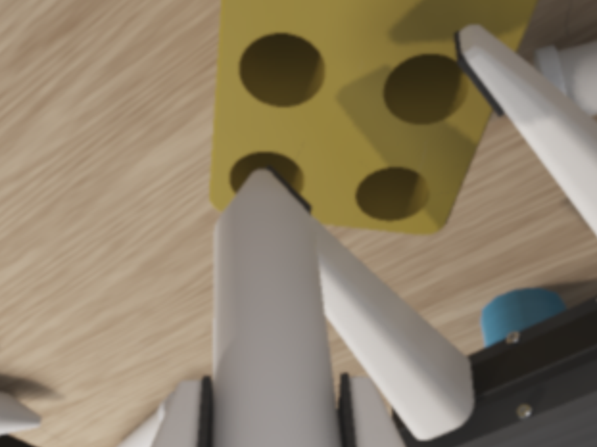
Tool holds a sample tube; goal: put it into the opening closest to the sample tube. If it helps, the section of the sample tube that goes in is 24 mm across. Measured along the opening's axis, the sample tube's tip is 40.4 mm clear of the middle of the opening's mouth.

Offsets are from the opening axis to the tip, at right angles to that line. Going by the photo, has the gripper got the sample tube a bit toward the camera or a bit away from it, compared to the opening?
A bit away from the camera, 4.3 mm.
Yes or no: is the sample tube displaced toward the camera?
No
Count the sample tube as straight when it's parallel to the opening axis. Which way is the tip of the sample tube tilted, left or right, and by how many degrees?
Left, 4 degrees
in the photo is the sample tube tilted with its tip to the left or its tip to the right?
left
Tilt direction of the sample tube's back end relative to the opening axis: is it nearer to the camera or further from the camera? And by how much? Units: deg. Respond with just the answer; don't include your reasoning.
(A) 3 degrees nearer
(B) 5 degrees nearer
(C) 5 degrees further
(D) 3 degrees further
B
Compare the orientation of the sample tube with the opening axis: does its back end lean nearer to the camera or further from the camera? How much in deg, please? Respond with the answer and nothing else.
5 degrees nearer
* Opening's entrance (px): (282, 71)
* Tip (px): (261, 178)
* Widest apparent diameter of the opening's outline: 87 px
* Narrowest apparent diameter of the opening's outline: 74 px
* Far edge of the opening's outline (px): (279, 107)
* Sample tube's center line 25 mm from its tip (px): (265, 244)
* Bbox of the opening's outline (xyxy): [238, 32, 325, 107]
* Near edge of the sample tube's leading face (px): (262, 169)
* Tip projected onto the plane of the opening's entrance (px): (268, 83)
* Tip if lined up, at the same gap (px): (277, 167)
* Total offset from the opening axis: 5.8 mm
